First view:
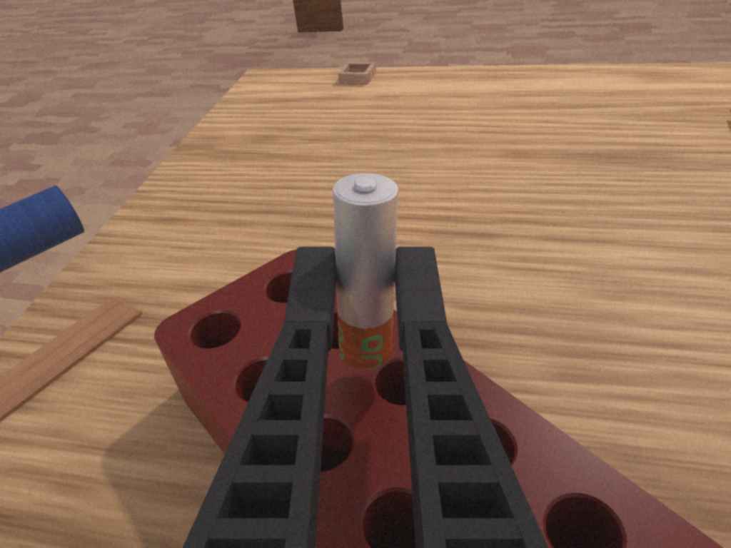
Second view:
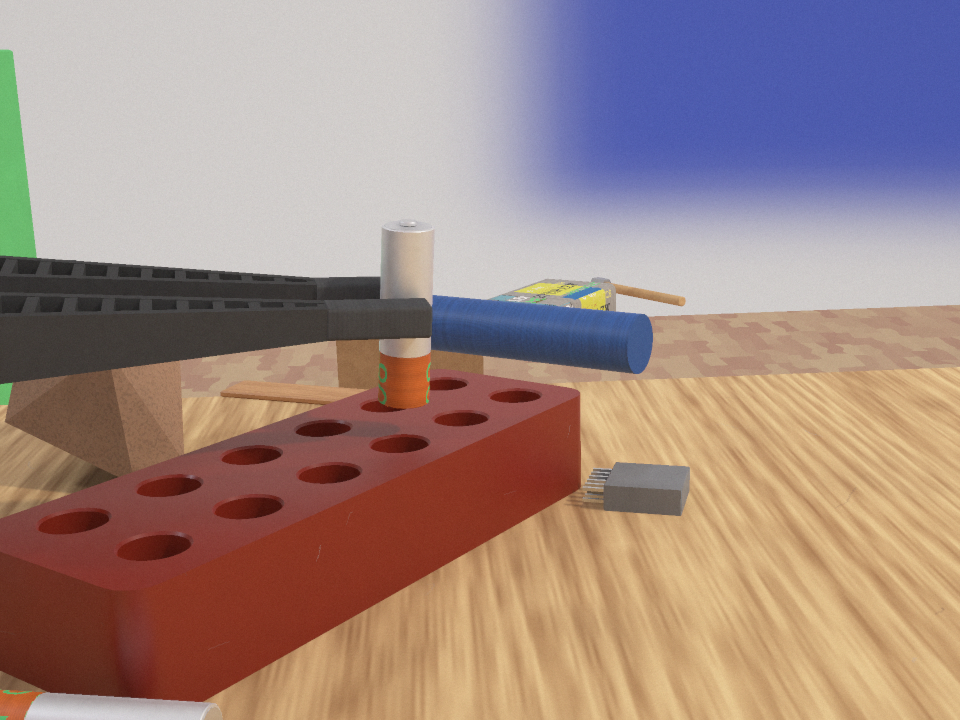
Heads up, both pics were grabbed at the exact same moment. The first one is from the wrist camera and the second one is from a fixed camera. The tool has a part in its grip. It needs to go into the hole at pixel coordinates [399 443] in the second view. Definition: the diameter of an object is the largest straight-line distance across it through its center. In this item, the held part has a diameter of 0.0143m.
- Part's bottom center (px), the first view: (365, 350)
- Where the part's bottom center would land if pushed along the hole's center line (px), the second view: (405, 432)
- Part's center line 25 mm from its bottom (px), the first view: (365, 278)
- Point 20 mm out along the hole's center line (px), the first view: (399, 330)
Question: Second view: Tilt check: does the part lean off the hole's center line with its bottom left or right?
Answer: Left
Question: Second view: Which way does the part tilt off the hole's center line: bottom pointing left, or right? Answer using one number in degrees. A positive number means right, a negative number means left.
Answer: -4
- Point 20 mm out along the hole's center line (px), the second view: (396, 372)
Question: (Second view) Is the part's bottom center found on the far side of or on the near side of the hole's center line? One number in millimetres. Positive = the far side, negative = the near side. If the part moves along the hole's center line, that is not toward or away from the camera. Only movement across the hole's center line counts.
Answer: 10.0
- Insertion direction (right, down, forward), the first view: [0.09, 0.76, 0.64]
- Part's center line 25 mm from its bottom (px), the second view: (405, 315)
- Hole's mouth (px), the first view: (402, 380)
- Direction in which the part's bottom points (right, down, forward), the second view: [-0.04, 0.95, 0.31]
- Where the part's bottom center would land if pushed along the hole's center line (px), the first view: (368, 373)
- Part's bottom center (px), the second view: (403, 400)
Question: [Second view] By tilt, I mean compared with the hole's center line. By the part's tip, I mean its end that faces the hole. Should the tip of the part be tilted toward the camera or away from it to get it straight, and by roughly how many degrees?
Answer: Toward the camera, 4°
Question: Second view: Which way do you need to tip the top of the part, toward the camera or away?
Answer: away
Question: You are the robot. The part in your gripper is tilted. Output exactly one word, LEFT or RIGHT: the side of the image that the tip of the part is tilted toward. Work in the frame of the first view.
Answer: LEFT
